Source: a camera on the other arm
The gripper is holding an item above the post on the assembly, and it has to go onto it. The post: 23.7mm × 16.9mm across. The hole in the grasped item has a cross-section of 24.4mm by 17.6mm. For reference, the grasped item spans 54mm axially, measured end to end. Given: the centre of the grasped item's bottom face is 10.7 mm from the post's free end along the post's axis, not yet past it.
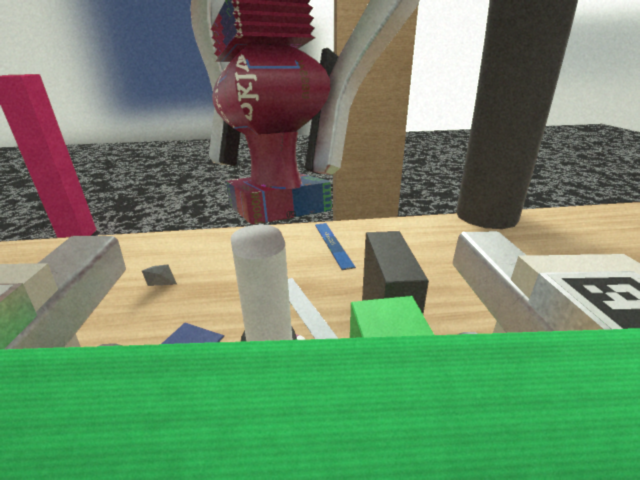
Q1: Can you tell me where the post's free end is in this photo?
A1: (257, 240)

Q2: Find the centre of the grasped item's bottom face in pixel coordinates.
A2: (277, 207)

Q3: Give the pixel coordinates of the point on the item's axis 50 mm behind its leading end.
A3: (257, 27)

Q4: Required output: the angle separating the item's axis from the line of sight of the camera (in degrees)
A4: 77.7 deg

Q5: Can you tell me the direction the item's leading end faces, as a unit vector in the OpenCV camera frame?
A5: [0.07, 0.95, 0.31]

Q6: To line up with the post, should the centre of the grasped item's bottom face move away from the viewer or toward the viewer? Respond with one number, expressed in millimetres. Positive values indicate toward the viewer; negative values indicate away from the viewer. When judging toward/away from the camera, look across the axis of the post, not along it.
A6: 1

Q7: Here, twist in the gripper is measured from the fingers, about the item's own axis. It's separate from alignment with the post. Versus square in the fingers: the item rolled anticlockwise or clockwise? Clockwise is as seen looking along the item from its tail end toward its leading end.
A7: Clockwise

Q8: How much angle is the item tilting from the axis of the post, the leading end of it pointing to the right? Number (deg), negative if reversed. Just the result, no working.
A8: 1.2

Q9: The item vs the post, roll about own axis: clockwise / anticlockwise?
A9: Anticlockwise

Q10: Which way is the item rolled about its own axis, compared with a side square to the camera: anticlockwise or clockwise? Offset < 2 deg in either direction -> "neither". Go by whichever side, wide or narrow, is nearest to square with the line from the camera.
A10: Anticlockwise

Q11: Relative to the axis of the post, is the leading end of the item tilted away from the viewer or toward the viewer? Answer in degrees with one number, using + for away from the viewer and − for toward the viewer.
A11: -10.6

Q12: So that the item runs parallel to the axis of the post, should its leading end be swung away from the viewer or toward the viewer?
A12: Away
